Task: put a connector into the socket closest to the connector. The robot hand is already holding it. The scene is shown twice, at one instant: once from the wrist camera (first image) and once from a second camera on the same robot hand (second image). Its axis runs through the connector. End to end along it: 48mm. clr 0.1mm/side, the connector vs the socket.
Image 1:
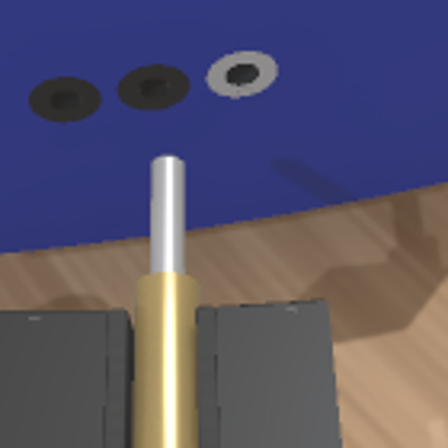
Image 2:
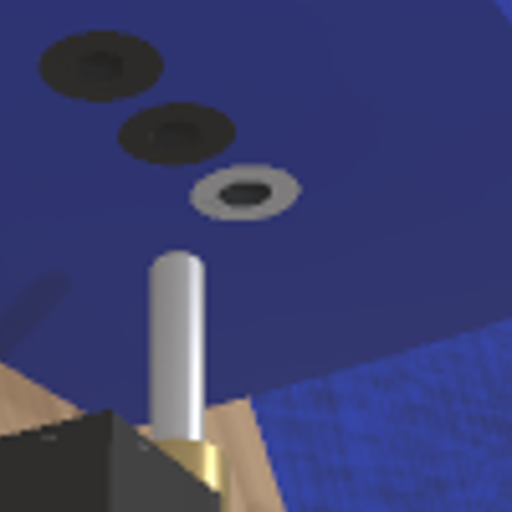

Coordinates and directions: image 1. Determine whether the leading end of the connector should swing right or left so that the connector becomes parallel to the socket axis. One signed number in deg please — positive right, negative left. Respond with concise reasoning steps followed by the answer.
Leading end at [168, 161]
30 mm back along its center line: [167, 380]
If it were straight, that would be at [202, 377]
The difference has a component of 35.0 px left
At about 9.29 px/mm, that's 35.0 / 9.29 = 3.8 mm
Its rear end leans asin(3.8 / 30) = 7° that way, so its leading end points right
So: -7
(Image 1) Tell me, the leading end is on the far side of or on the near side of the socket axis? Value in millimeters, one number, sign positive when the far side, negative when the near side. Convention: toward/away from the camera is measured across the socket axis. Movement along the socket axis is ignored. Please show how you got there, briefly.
Image 1: leading end at [168, 161], socket at [153, 88]
Image 2: leading end at [178, 261], socket at [177, 134]
Let g be the gap along the axis, d the offset away from image 1's camera, and s the offset to the right in image 1
s ≈ 0.5 mm
In image 1 it looks 9.4 mm out along the axis: 0.78 g + 0.63 d = 9.4
In image 2 it looks -0.6 mm across the axis (right is positive): -0.9 d + 0.44 s = -0.6
Solving: g = 11.3 mm, d = 0.9 mm
So: 0.9
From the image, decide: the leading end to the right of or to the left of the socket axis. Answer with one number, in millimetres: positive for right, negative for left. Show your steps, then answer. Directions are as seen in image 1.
Leading end at [168, 161], socket at [153, 88]
Gap along the axis ≈ 11.4 mm
Pushed straight in, it lands at [157, 92]
Its miss has a component of 3.7 px right
Scale that way ≈ 7.63 px/mm
Offset = 3.7 / 7.63 = 0.5 mm
So: 0.5
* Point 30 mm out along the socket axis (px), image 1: [183, 286]
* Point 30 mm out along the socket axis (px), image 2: [202, 475]
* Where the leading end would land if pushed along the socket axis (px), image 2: [169, 140]
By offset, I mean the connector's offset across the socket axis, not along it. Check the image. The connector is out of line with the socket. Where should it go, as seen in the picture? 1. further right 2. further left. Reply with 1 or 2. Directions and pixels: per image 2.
1
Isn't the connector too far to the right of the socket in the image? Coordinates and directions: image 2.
No
